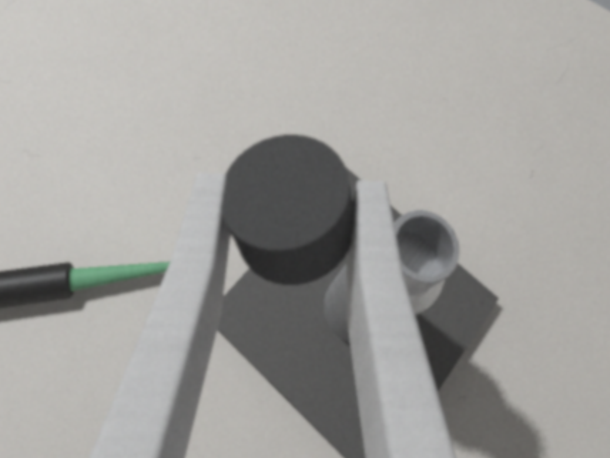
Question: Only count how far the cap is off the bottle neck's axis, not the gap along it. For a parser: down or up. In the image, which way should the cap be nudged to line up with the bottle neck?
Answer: up
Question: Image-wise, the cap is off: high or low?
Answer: Low
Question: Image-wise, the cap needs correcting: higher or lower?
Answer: Higher
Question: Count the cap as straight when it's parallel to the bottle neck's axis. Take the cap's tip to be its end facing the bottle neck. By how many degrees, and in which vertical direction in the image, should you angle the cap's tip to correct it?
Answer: 12.4° up
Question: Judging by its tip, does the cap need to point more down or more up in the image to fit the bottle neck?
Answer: up
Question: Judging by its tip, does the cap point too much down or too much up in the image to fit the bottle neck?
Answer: down
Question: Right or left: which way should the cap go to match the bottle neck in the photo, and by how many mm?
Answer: Right, 39 mm
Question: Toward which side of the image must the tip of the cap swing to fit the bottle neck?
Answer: Left
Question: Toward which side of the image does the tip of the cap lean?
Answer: Right
